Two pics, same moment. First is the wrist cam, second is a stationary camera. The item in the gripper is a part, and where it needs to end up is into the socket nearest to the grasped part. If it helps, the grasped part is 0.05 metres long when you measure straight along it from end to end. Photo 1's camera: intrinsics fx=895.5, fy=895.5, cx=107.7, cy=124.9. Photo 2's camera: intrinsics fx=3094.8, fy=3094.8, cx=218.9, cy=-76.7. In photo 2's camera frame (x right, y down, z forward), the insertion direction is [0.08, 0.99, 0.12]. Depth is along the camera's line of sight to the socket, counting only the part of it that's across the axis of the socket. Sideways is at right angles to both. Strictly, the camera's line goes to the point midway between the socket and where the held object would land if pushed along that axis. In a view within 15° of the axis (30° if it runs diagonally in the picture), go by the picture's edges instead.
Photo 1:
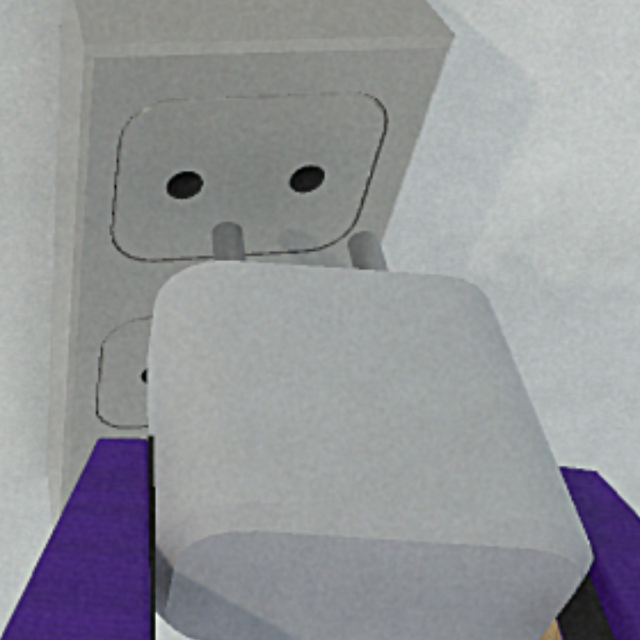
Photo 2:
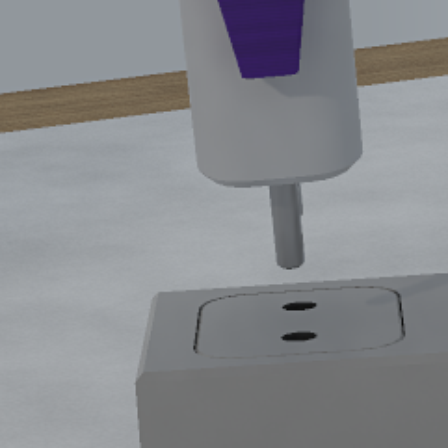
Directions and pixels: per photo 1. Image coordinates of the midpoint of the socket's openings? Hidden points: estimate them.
(246, 182)
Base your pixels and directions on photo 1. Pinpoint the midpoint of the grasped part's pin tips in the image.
(294, 235)
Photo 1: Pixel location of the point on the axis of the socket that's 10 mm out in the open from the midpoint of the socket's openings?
(265, 229)
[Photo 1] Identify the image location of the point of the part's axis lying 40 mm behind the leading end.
(345, 502)
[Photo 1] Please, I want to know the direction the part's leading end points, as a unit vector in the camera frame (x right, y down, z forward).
[0.04, -0.59, 0.81]
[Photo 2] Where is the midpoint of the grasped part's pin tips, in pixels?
(290, 240)
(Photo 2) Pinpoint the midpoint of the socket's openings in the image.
(299, 321)
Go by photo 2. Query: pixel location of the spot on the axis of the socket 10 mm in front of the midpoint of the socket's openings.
(294, 258)
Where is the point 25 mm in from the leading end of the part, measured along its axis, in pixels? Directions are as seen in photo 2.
(275, 90)
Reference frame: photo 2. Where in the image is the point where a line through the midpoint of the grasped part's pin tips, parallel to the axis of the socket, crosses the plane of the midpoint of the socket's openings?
(296, 315)
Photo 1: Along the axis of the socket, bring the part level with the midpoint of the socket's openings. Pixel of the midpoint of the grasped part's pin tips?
(270, 178)
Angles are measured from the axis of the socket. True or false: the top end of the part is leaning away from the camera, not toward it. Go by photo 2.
False
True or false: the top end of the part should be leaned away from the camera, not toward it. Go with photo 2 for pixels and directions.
True
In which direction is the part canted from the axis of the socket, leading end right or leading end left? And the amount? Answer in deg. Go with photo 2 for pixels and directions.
Right, 1°
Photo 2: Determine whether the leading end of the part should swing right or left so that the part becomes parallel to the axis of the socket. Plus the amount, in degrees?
Left, 1°
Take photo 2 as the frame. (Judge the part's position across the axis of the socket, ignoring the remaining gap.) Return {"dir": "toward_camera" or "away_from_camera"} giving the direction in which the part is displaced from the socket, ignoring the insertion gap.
{"dir": "away_from_camera"}
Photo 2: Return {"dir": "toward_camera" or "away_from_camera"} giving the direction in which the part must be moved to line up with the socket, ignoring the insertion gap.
{"dir": "toward_camera"}
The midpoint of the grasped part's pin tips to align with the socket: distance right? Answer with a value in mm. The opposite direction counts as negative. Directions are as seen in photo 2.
0.4
